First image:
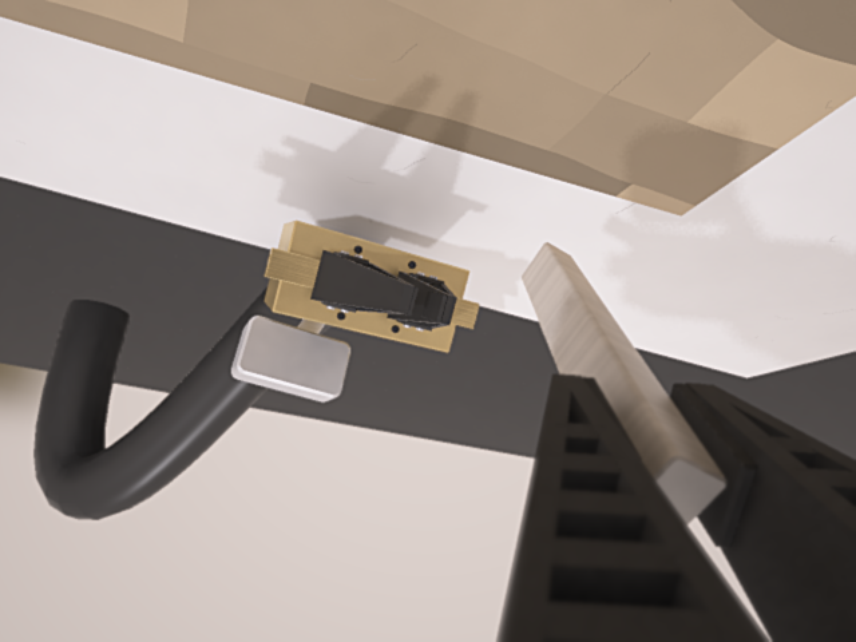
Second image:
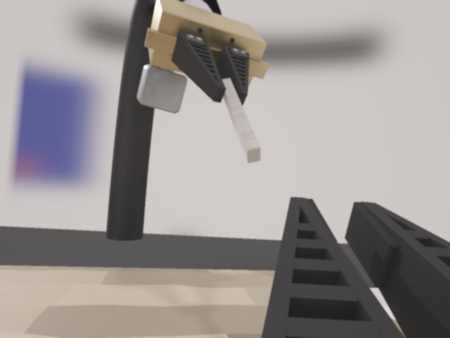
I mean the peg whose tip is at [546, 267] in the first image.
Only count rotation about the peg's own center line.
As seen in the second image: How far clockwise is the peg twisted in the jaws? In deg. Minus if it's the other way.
-26

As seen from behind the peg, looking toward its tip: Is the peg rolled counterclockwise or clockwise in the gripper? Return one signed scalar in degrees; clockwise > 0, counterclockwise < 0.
26

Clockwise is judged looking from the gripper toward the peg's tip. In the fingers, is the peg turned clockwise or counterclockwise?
clockwise

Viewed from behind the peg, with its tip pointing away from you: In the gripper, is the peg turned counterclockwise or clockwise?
clockwise
